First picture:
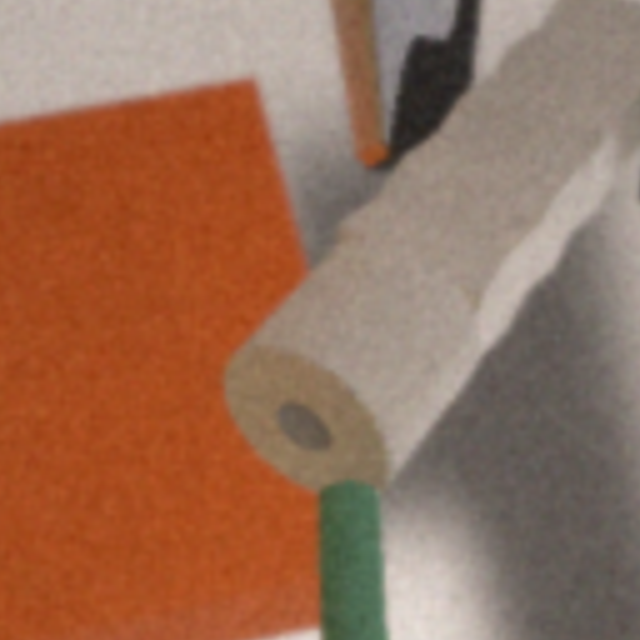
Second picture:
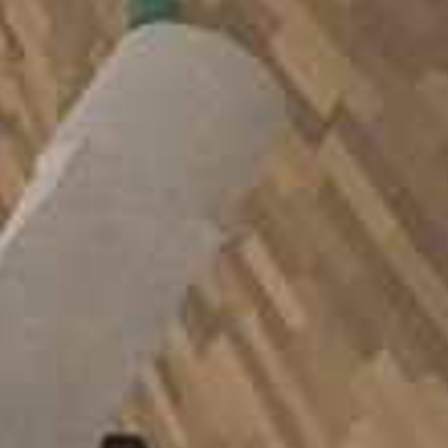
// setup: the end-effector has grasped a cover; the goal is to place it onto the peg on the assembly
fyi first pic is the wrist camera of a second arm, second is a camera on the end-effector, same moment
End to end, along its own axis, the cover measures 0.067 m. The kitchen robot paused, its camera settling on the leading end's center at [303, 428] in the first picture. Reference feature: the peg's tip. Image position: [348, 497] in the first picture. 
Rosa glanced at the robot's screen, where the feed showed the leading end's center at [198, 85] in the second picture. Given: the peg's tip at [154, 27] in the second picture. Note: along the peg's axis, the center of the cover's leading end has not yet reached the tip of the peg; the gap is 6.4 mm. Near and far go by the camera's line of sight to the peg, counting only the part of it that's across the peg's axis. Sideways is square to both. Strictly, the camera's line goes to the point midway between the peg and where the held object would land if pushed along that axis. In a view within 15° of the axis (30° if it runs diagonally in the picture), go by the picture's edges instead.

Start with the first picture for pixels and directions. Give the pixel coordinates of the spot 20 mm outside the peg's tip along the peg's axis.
[339, 308]
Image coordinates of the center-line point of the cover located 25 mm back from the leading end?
[444, 260]
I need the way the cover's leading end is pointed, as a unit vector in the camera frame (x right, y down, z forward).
[-0.55, 0.65, -0.53]
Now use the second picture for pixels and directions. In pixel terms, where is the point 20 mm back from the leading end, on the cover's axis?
[95, 243]
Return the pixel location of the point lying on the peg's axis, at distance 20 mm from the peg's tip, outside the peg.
[177, 217]
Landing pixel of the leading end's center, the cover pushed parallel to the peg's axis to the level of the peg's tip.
[190, 28]
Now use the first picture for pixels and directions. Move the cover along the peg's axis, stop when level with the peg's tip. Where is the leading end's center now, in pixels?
[305, 493]
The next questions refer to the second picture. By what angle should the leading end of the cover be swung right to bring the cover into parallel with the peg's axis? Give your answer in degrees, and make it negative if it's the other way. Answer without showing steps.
-31
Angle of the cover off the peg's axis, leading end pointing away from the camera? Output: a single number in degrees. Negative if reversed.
16
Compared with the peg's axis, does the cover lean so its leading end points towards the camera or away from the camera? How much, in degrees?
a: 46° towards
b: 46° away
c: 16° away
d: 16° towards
c
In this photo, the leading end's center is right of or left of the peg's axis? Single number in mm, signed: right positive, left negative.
3
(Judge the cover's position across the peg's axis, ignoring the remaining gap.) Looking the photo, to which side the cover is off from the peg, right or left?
Right
